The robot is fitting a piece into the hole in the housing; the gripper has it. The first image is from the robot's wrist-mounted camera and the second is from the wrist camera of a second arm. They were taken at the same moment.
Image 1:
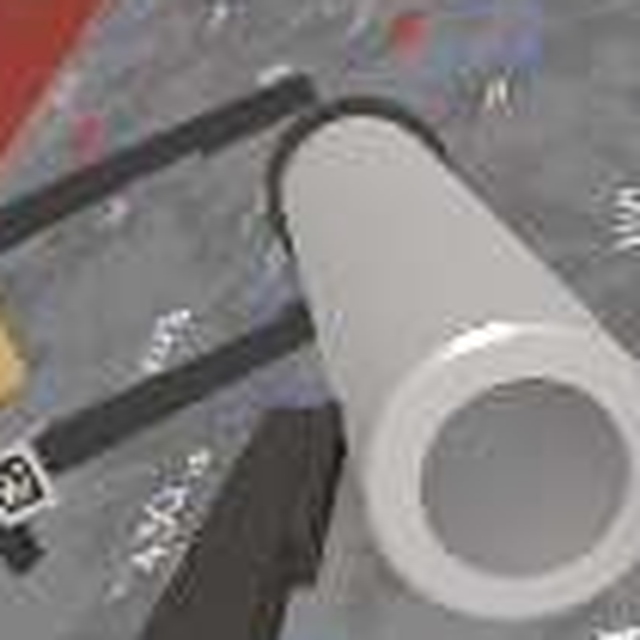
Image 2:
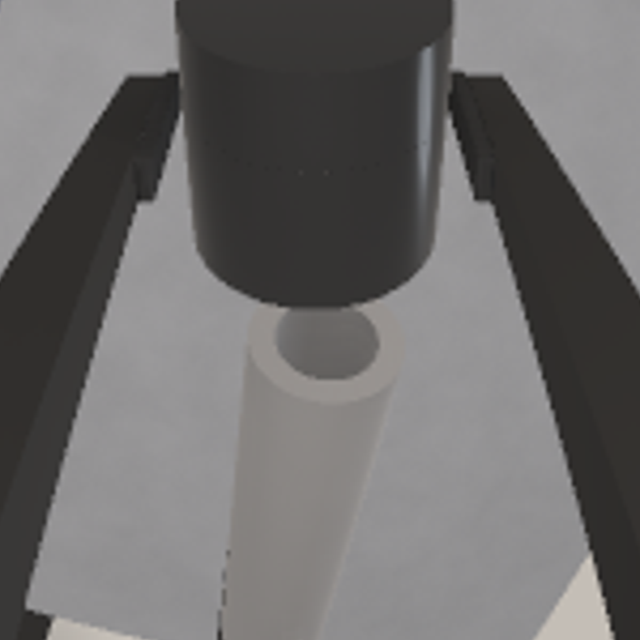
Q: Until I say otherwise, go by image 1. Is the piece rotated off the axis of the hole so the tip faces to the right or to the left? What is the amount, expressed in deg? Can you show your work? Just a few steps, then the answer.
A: Tip at (361, 194)
50 mm back along its center line: (398, 259)
If it were straight, that would be at (357, 238)
The difference has a component of 41.6 px to the right
At about 7.37 px/mm, that's 41.6 / 7.37 = 5.6 mm
Its rear end leans asin(5.6 / 50) = 6° that way, so its tip points to the left
So: 6° left

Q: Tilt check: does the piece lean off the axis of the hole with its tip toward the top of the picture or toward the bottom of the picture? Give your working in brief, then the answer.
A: Tip at (361, 194)
50 mm back along its center line: (398, 259)
If it were straight, that would be at (357, 238)
The difference has a component of 23.2 px toward the bottom of the picture
At about 7.27 px/mm, that's 23.2 / 7.27 = 3.2 mm
Its rear end leans asin(3.2 / 50) = 4° that way, so its tip points toward the top of the picture
So: Up

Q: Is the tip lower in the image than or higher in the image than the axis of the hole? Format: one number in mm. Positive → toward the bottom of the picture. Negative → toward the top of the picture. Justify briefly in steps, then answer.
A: Tip at (361, 194), hole at (359, 191)
Gap along the axis ≈ 26.8 mm
Pushed straight in, it lands at (362, 177)
Its miss has a component of 13.6 px toward the top of the picture
Scale that way ≈ 5.25 px/mm
Offset = 13.6 / 5.25 = 2.6 mm
So: -2.6

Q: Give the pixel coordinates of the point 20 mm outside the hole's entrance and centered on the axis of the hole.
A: (358, 204)

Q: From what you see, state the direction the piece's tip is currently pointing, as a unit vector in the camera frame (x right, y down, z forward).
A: [-0.20, -0.32, 0.92]

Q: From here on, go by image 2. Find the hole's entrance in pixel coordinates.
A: (314, 224)

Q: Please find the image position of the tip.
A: (327, 338)

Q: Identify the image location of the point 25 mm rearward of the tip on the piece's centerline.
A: (311, 421)

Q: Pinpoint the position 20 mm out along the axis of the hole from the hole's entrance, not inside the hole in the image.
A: (314, 318)

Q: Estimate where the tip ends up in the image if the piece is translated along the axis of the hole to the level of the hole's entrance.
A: (328, 217)
